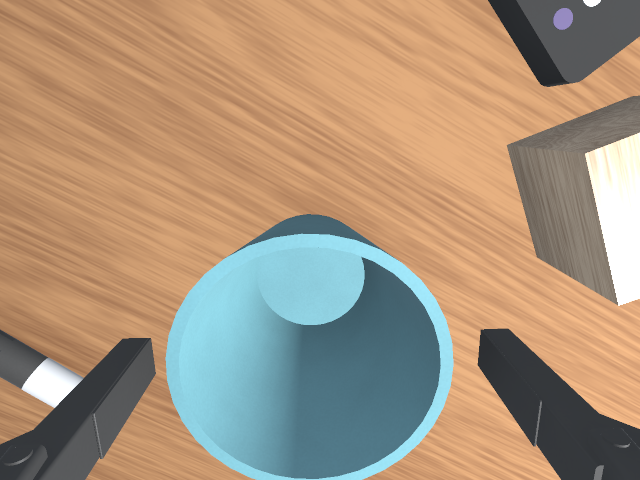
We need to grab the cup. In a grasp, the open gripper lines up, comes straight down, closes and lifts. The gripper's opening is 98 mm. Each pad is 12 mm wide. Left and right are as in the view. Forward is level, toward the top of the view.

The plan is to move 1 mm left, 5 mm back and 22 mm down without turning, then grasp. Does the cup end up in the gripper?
Yes

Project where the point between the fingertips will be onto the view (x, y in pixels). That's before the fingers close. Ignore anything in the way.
[312, 330]

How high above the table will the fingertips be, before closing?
45 mm
